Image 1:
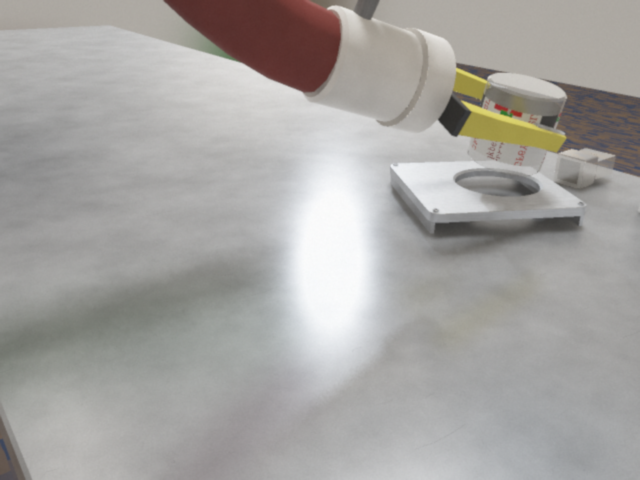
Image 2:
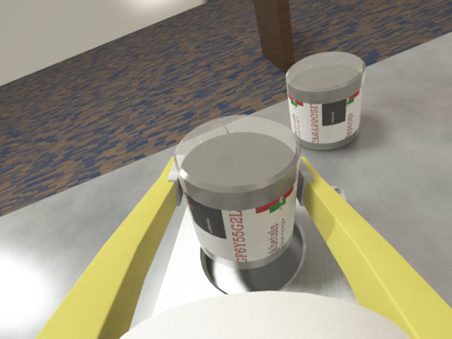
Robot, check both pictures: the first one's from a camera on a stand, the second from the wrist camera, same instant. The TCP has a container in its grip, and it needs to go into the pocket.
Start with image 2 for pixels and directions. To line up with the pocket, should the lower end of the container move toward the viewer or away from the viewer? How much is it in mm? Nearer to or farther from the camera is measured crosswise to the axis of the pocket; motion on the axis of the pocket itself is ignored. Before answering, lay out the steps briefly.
Image 2: lower end at x=244, y=225, pocket at x=250, y=243
Image 1: lower end at x=502, y=160, pocket at x=497, y=181
Let g be the gap along the axis, d the offset away from image 2's camera, and s the offset to the right in image 2
s ≈ 0.8 mm
In image 2 it looks 11.6 mm out along the axis: 0.5 g + 0.87 d = 11.6
In image 1 it looks 18.2 mm out along the axis: 0.95 g + 0.25 d - 0.19 s = 18.2
Solving: g = 18.6 mm, d = 2.6 mm
So: 2.6 mm toward

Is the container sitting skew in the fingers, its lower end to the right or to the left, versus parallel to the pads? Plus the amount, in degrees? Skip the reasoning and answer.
6 deg right

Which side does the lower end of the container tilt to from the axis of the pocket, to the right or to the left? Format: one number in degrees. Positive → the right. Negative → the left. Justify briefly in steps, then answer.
Lower end at x=244, y=225
50 mm back along its center line: x=238, y=170
If it were straight, that would be at x=223, y=177
The difference has a component of 16.5 px to the right
At about 1.83 px/mm, that's 16.5 / 1.83 = 9.0 mm
Its top leans asin(9.0 / 50) = 10° that way, so its lower end points to the left
So: -10

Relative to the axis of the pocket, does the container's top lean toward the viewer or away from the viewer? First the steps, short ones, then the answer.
Lower end at x=244, y=225
50 mm back along its center line: x=238, y=170
If it were straight, that would be at x=223, y=177
The difference has a component of 2.3 px away from the viewer
At about 1.3 px/mm, that's 2.3 / 1.3 = 1.8 mm
Its top leans asin(1.8 / 50) = 2° that way, so its lower end points toward the viewer
So: away
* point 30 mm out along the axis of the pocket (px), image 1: x=501, y=148
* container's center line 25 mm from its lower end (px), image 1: x=511, y=133
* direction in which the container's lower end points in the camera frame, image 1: [-0.15, 0.84, 0.51]
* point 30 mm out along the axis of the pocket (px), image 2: x=240, y=220
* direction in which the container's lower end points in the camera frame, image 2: [0.11, 0.75, 0.65]
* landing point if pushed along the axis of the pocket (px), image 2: x=249, y=239
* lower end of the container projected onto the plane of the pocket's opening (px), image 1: x=500, y=181

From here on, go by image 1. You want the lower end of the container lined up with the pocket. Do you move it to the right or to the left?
left

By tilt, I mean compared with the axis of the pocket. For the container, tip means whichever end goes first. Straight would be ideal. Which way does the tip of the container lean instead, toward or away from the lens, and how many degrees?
Away from the lens, 5°

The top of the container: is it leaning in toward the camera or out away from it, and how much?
In toward the camera, 5 degrees
